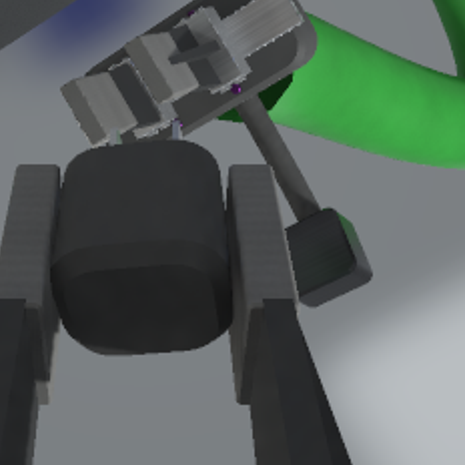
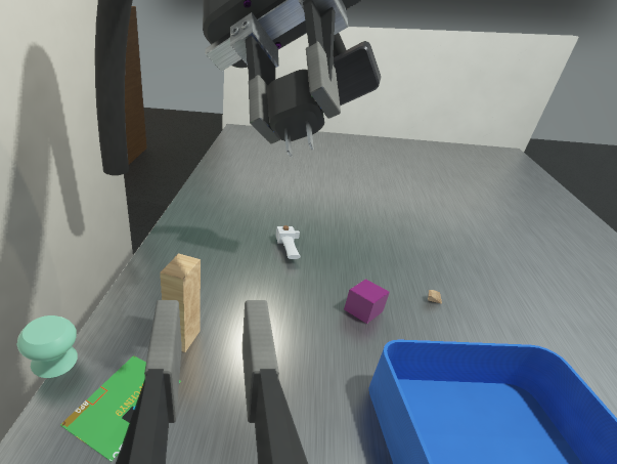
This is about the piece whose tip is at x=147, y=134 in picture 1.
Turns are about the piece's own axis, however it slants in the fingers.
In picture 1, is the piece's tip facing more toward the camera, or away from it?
Away
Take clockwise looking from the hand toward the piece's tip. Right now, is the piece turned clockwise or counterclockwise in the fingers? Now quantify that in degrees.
8.7 deg counterclockwise
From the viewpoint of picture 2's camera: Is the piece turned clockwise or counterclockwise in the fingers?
Clockwise
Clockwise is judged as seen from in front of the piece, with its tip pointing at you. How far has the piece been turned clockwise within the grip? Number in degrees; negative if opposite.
8.7
